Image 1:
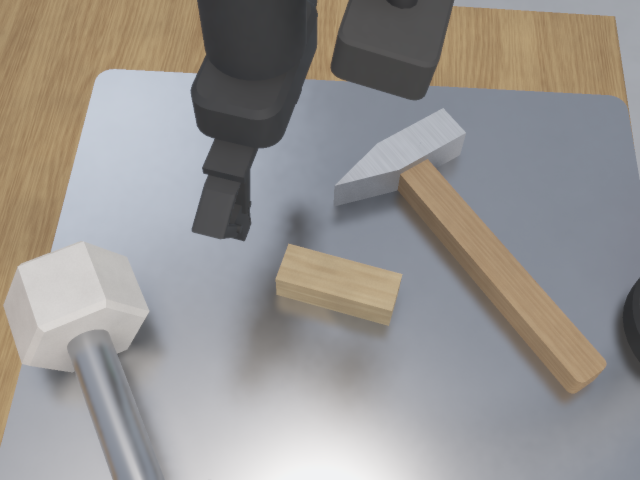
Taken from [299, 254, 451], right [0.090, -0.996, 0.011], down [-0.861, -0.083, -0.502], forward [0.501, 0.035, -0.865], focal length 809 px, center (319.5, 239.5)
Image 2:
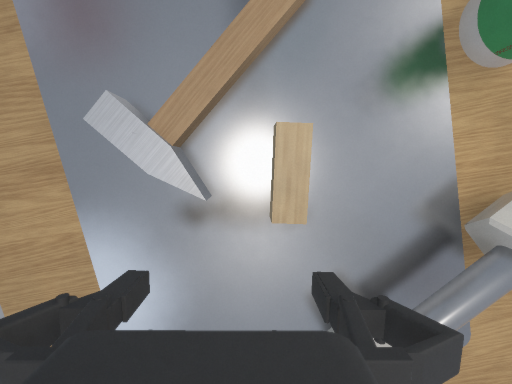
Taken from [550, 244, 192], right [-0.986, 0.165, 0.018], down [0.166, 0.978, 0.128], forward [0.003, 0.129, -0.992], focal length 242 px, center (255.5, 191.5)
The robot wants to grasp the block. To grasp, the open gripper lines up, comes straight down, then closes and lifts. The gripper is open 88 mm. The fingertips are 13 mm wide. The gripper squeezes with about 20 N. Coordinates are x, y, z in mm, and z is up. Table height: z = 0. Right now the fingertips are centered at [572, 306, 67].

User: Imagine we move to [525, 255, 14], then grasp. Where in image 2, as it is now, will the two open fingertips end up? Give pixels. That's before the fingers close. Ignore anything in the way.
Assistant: [227, 169] and [346, 171]

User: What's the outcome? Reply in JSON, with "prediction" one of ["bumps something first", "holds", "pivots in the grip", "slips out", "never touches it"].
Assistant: {"prediction": "holds"}

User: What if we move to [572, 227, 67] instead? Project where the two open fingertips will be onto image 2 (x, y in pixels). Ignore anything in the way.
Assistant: [114, 134] and [290, 137]

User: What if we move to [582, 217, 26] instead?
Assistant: [131, 128] and [263, 131]
